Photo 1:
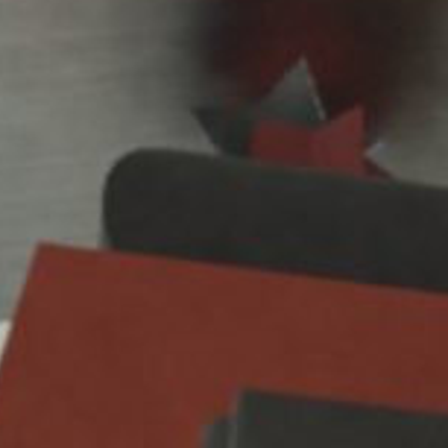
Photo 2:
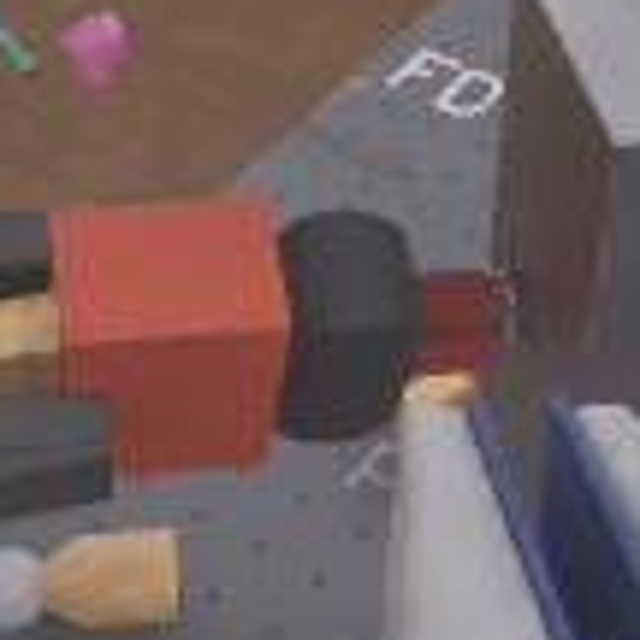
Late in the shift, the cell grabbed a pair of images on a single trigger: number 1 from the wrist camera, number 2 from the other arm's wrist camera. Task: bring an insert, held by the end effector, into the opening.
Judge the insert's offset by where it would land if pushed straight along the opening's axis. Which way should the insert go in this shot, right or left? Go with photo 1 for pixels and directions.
It should go left.
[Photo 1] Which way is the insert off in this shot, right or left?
It's off to the right.
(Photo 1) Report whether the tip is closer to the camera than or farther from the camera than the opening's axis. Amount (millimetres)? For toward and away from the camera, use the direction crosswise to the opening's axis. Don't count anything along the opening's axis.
closer, 0.2 mm
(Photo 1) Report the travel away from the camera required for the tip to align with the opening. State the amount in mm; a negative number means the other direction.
0.2
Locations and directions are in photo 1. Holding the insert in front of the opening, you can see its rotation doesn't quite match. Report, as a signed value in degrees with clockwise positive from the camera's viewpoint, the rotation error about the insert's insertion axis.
+13 degrees
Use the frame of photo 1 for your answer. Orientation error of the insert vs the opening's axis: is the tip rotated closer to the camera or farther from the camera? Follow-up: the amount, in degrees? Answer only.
closer, 1°
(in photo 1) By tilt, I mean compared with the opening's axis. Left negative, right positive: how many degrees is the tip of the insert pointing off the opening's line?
4°
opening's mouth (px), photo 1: (280, 153)
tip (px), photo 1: (321, 167)
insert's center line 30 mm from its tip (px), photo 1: (314, 345)
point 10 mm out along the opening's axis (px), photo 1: (283, 201)
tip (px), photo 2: (493, 318)
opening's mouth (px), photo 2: (519, 296)
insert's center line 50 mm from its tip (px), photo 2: (195, 341)
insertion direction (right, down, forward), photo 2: [0.98, -0.15, 0.10]
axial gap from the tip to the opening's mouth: 4.2 mm
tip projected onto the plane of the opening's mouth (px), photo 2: (517, 314)
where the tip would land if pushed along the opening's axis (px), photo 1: (319, 148)
